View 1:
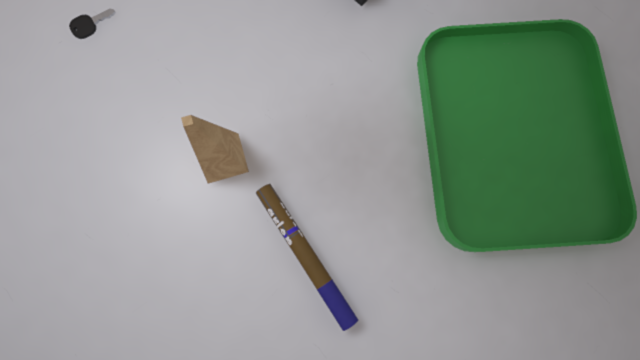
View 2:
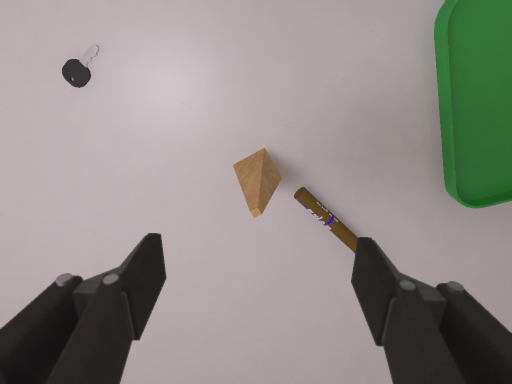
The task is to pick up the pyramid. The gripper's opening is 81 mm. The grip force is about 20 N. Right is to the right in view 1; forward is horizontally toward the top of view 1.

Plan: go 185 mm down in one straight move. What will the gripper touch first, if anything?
Nothing
